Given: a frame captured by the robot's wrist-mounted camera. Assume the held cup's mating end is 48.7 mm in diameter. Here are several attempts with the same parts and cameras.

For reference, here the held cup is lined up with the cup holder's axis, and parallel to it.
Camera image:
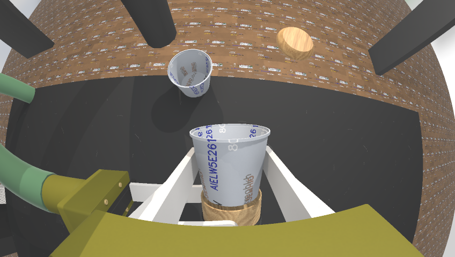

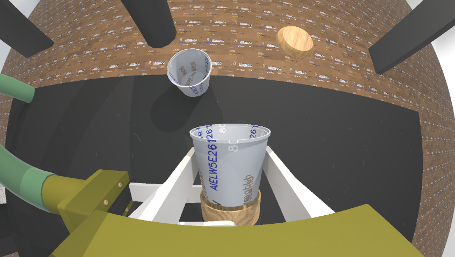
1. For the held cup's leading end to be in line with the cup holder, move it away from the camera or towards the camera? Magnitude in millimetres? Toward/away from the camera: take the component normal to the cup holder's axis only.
0.0 mm
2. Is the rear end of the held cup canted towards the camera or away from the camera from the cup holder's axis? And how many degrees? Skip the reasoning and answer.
0 degrees
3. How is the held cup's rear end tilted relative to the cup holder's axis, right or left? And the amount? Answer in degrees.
right, 1 degree
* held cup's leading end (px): (230, 190)
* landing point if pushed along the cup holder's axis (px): (230, 193)
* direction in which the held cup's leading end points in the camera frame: [0.01, 0.98, 0.19]
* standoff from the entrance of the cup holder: 3.1 mm

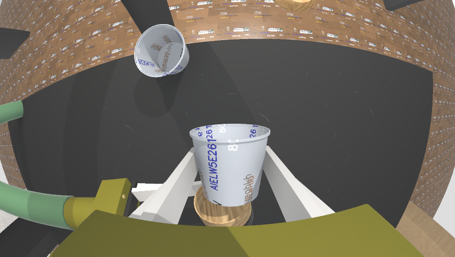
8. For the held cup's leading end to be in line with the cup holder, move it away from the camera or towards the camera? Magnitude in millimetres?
away, 2.8 mm
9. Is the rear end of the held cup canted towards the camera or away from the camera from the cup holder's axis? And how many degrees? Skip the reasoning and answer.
away, 22 degrees
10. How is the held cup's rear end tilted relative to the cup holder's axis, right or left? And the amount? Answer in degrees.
right, 12 degrees
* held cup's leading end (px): (231, 190)
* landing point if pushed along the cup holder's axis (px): (232, 197)
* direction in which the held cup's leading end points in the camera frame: [0.02, 0.98, 0.18]
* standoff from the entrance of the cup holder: 11.4 mm

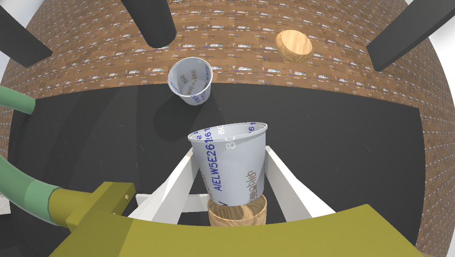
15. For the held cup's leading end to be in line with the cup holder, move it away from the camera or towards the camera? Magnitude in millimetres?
0.0 mm
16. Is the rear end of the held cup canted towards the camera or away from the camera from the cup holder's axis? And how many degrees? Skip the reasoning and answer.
away, 1 degree
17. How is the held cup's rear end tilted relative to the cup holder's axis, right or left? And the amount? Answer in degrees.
left, 5 degrees
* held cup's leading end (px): (236, 190)
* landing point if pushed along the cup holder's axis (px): (236, 202)
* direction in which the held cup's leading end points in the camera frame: [0.14, 0.98, 0.16]
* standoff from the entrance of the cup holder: 12.7 mm

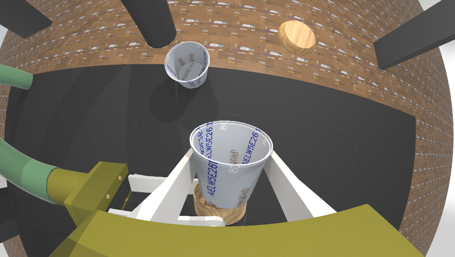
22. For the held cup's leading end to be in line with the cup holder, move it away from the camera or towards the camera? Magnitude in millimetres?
away, 5.4 mm
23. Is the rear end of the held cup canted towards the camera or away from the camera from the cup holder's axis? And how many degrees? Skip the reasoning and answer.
towards, 9 degrees
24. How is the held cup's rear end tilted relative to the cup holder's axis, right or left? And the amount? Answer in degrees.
right, 4 degrees
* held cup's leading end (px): (225, 188)
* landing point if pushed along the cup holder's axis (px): (225, 193)
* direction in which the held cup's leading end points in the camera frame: [-0.10, 0.88, 0.46]
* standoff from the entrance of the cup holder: 7.2 mm

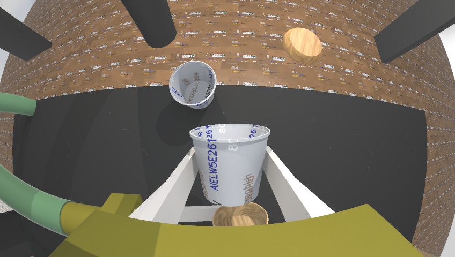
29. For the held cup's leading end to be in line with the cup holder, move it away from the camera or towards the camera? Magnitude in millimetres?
towards, 4.1 mm
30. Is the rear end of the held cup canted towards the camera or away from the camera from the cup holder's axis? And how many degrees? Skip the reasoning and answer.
away, 5 degrees
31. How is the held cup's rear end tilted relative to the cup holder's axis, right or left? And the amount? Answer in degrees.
right, 2 degrees
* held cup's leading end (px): (231, 190)
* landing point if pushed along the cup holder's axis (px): (232, 215)
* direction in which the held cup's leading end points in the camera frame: [0.02, 0.98, 0.18]
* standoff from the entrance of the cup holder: 32.1 mm

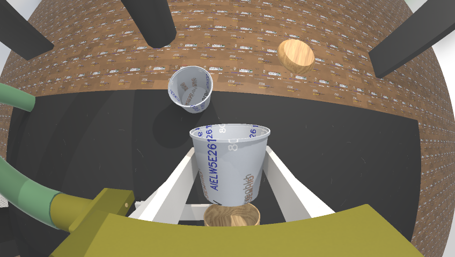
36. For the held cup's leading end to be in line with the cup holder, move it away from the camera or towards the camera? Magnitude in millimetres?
towards, 0.1 mm
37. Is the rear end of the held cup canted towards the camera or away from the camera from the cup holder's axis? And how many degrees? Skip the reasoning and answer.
0 degrees
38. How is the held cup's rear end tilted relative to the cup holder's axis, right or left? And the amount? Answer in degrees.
0 degrees
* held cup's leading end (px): (231, 190)
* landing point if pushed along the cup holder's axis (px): (231, 214)
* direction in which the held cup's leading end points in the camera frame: [0.02, 0.98, 0.18]
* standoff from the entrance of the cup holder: 28.5 mm

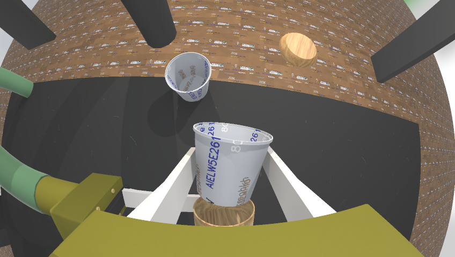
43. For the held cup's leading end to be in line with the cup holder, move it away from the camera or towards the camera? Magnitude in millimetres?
towards, 7.8 mm
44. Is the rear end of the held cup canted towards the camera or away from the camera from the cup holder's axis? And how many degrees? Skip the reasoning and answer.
0 degrees
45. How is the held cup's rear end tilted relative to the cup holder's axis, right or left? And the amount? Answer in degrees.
right, 7 degrees
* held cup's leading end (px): (224, 190)
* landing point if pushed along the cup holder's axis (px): (224, 201)
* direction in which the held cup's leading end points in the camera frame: [-0.14, 0.97, 0.19]
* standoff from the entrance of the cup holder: 12.5 mm
